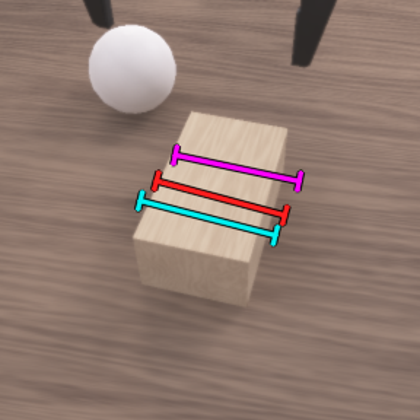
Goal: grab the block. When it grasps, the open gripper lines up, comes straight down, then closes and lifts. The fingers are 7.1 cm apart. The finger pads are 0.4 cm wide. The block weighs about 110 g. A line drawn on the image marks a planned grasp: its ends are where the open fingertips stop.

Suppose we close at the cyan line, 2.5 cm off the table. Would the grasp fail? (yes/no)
no
